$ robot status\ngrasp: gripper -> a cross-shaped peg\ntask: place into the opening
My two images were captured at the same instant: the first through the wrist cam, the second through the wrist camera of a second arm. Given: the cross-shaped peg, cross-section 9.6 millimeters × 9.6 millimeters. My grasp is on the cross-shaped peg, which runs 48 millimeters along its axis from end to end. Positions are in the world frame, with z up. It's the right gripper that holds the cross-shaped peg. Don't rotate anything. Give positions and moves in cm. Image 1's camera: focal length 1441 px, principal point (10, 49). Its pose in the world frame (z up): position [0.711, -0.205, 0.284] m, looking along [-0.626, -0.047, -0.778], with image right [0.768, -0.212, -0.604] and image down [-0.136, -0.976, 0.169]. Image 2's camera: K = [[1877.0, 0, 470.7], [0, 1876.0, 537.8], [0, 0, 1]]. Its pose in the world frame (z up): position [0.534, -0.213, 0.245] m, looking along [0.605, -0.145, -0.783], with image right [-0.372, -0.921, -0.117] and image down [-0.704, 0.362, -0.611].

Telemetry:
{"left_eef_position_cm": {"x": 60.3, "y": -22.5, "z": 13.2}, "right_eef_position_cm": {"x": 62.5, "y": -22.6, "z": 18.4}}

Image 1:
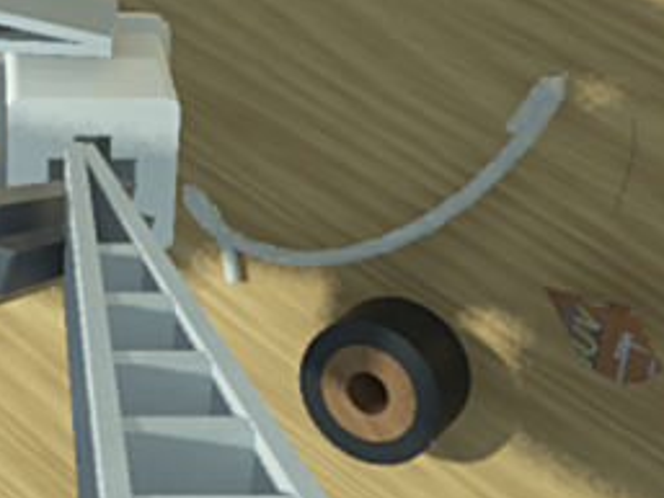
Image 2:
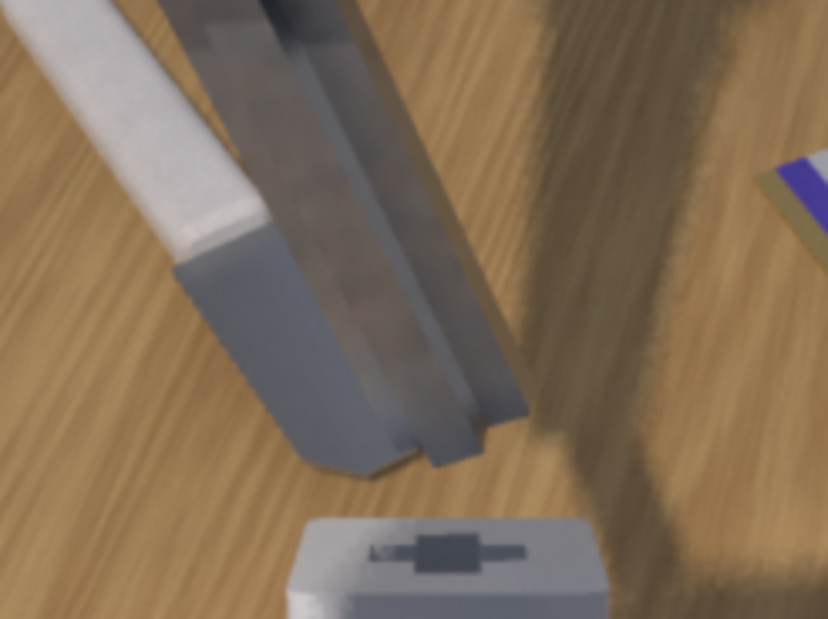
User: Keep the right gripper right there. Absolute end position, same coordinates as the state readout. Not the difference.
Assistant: {"x": 62.5, "y": -22.6, "z": 18.4}
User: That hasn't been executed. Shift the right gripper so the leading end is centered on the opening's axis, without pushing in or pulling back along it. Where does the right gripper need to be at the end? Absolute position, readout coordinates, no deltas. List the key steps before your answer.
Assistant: Now at {"x": 62.5, "y": -22.6, "z": 18.4}
Move by {"x": -0.1, "y": 0.2, "z": 0.1}
x: 62.5 - 0.1 = 62.4
y: -22.6 + 0.2 = -22.4
z: 18.4 + 0.1 = 18.5
=> {"x": 62.4, "y": -22.4, "z": 18.5}
